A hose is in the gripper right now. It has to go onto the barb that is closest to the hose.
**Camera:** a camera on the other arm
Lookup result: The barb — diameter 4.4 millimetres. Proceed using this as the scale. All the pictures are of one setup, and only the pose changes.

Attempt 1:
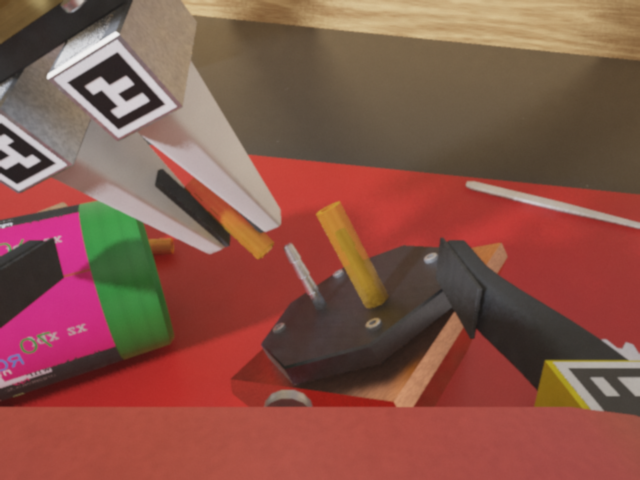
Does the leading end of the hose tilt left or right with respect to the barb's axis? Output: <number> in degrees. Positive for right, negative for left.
16

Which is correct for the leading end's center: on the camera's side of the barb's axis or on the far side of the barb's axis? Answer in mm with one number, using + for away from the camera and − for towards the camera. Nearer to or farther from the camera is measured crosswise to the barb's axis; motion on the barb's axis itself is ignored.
-1.6

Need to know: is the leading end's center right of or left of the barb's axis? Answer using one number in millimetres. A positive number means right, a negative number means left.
-7.1
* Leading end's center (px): [266, 250]
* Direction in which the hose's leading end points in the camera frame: [0.68, 0.68, 0.27]

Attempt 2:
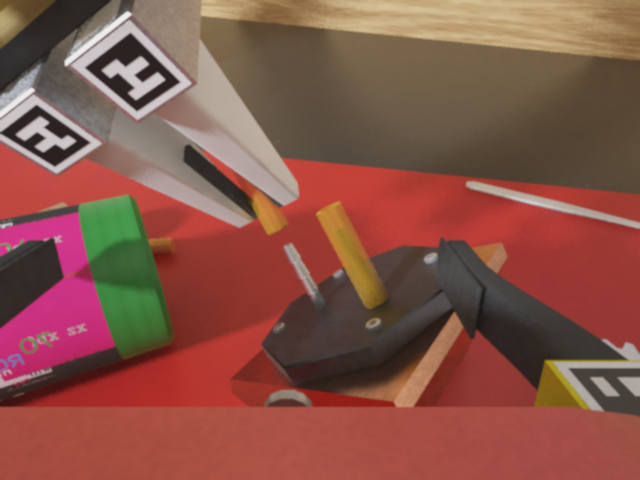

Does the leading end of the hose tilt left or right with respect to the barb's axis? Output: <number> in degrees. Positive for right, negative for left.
0

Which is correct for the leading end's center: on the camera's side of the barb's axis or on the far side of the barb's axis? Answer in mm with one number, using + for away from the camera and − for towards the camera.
0.0

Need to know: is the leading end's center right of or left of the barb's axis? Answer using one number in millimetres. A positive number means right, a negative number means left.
0.0
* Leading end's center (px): [278, 229]
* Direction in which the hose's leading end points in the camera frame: [0.46, 0.86, 0.21]

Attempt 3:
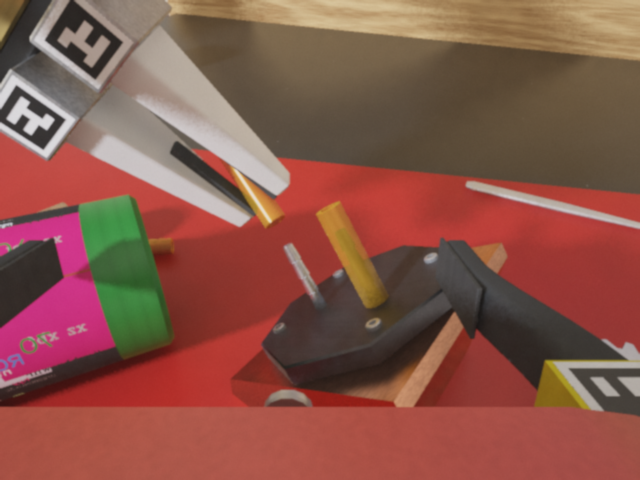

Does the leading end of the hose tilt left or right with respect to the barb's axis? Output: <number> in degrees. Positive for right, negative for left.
5

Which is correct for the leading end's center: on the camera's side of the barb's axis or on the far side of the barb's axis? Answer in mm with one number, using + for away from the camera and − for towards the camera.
-1.3

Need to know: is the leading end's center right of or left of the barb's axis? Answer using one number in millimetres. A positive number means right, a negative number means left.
0.4
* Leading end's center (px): [275, 222]
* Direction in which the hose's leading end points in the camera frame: [0.56, 0.82, -0.11]

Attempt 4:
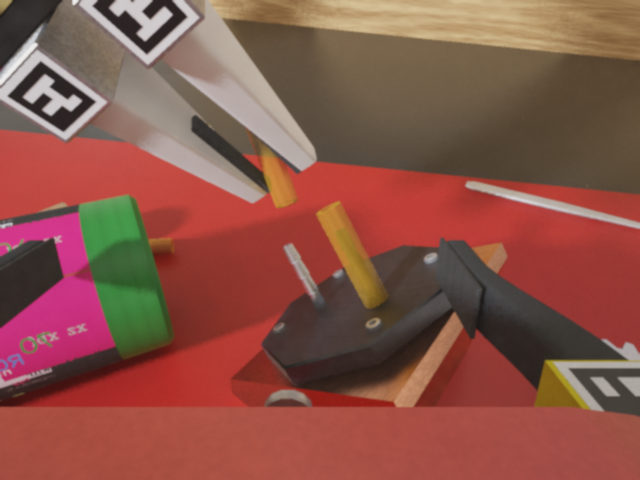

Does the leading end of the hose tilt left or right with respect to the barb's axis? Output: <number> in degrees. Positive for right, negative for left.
-8

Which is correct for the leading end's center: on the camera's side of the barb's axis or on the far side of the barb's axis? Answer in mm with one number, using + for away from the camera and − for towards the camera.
0.0

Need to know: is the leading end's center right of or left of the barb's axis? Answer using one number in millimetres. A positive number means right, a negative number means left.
6.8
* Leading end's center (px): [287, 203]
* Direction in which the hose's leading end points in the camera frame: [0.32, 0.89, 0.32]

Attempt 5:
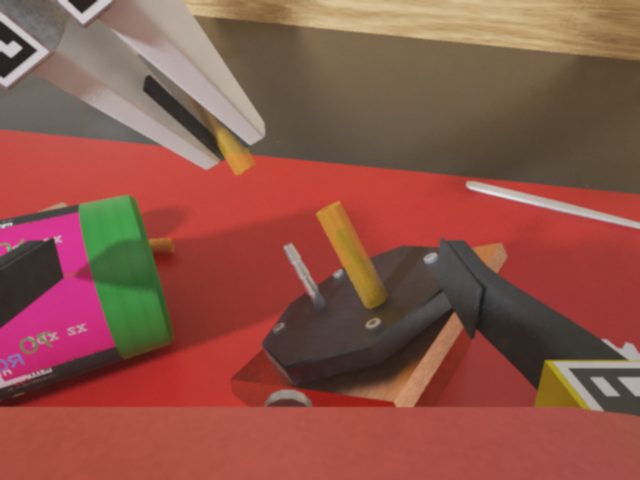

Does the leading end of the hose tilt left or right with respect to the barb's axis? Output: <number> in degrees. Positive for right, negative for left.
2

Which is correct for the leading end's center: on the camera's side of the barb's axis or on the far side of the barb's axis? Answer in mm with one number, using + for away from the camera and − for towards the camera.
4.0
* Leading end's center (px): [246, 170]
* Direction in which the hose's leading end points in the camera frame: [0.49, 0.84, 0.22]
